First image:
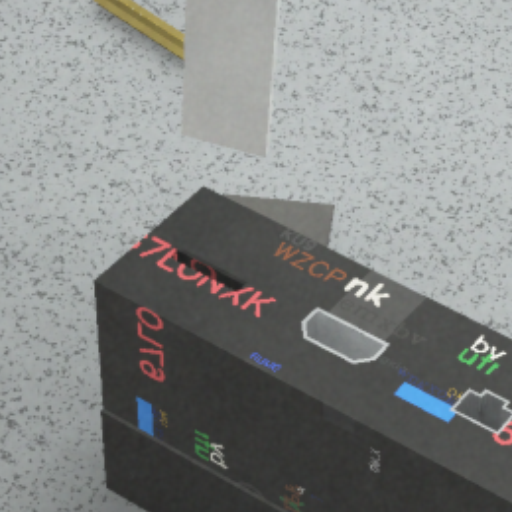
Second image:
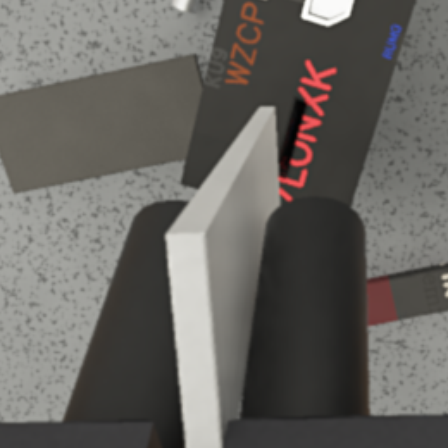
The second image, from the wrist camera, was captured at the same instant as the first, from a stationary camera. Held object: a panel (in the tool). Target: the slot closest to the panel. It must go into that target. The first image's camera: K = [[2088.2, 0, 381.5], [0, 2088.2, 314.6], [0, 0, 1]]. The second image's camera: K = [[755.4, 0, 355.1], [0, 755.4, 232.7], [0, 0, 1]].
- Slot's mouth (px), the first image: (206, 268)
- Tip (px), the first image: (225, 142)
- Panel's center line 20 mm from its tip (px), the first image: (228, 81)
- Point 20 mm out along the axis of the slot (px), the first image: (205, 210)
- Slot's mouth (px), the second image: (290, 140)
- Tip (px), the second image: (270, 158)
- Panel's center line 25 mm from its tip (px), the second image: (261, 182)
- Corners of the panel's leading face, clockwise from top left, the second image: (260, 106), (274, 106), (280, 208), (266, 209)
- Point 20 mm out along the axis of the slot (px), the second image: (283, 158)
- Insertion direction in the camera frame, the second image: [0.01, -0.33, 0.95]
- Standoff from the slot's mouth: 43 mm
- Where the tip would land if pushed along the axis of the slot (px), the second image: (289, 119)
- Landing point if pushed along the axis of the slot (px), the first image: (226, 273)
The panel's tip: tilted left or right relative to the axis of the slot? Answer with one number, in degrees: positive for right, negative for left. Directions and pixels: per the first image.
-3
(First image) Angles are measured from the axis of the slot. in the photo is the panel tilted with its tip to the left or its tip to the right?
left
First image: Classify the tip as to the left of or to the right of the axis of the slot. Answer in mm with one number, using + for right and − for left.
5
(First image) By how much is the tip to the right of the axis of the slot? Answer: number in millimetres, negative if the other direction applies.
5
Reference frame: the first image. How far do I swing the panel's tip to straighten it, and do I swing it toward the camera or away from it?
4°, toward the camera
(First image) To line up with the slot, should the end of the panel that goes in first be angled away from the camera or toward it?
toward
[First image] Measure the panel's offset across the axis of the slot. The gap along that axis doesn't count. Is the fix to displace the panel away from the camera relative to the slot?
Yes
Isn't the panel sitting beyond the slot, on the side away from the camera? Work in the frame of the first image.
No
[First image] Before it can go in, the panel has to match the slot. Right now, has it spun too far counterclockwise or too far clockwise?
counterclockwise
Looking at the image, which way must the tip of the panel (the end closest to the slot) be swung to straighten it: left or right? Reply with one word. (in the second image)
right
